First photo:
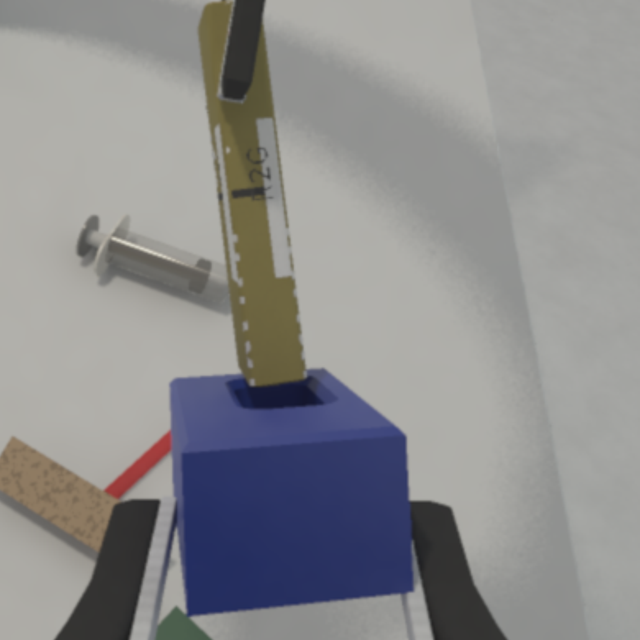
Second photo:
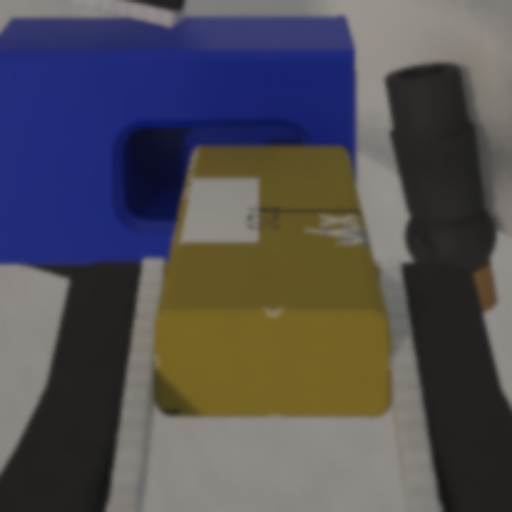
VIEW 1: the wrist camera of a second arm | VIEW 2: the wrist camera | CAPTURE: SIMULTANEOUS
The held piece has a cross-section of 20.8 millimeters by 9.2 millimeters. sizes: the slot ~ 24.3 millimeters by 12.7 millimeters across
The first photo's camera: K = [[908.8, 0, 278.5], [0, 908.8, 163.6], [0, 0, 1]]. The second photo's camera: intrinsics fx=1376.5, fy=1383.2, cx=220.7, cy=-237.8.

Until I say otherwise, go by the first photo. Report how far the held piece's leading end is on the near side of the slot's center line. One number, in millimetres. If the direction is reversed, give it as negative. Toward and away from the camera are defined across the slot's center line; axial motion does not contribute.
-7.5
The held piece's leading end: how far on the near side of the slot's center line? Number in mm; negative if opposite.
-7.5
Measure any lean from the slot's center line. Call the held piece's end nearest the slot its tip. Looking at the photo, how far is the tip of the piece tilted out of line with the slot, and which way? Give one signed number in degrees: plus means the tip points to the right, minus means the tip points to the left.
5°
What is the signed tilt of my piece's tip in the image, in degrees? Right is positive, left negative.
5°
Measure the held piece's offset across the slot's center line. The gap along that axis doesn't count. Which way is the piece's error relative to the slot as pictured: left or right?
Left
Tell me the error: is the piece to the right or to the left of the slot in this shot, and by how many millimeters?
To the left, 1.1 millimeters
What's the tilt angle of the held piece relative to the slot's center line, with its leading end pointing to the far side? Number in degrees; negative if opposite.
1
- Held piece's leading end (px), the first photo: (271, 373)
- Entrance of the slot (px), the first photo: (278, 390)
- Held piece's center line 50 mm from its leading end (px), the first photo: (235, 78)
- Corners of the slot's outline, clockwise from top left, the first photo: (231, 380), (304, 375), (333, 402), (247, 408)
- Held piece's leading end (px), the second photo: (270, 180)
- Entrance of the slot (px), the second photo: (213, 177)
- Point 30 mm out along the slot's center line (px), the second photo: (205, 270)
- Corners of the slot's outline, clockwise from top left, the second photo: (121, 130), (304, 129), (305, 224), (123, 224)
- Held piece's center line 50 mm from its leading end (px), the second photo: (271, 318)
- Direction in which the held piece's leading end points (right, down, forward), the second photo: [0.03, 0.04, 1.00]
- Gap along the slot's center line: 1.5 mm
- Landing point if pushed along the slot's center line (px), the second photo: (270, 176)
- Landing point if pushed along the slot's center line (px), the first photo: (271, 382)
